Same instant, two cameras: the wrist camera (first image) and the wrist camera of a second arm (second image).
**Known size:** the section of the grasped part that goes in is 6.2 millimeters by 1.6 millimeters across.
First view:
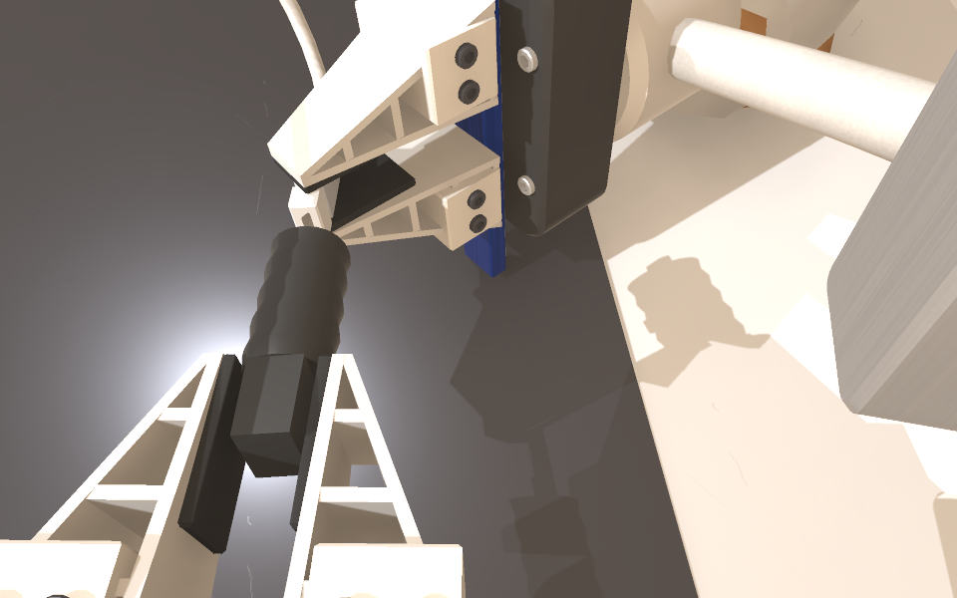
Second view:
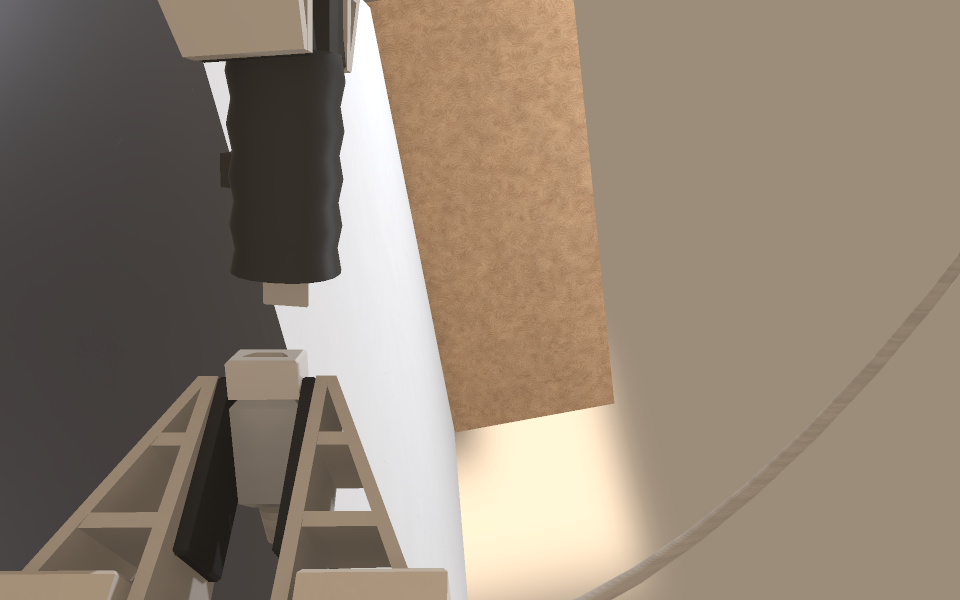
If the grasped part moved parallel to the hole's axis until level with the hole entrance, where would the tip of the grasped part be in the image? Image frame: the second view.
(291, 363)
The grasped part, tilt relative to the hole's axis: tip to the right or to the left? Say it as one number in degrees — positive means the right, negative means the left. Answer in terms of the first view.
0
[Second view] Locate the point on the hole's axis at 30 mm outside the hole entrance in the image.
(249, 143)
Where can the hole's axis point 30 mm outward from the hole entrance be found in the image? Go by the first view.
(282, 347)
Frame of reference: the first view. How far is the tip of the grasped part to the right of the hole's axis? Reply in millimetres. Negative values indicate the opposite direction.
1.7
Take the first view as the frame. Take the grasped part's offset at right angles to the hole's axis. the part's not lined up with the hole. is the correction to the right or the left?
to the left
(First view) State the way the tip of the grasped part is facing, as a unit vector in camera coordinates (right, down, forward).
[-0.04, -0.72, 0.69]
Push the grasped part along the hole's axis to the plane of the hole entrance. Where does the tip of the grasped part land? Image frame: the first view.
(321, 207)
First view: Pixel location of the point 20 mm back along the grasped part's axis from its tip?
(299, 318)
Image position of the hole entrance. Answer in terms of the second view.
(266, 354)
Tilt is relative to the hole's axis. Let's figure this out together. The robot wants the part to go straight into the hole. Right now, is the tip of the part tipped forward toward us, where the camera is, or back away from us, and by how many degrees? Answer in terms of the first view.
Back away from us, 5 degrees.
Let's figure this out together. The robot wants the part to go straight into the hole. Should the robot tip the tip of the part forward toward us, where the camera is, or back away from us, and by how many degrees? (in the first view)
Forward toward us, 5 degrees.
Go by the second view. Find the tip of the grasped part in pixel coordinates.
(287, 304)
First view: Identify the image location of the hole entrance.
(308, 225)
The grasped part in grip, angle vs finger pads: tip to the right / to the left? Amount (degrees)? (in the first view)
left, 3°
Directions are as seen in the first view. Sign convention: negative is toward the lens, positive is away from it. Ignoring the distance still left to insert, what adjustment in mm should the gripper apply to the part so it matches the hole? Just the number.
5.6
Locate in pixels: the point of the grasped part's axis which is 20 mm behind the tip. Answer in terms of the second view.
(287, 155)
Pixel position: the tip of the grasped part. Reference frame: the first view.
(314, 238)
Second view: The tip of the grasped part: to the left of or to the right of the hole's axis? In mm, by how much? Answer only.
right, 3.3 mm
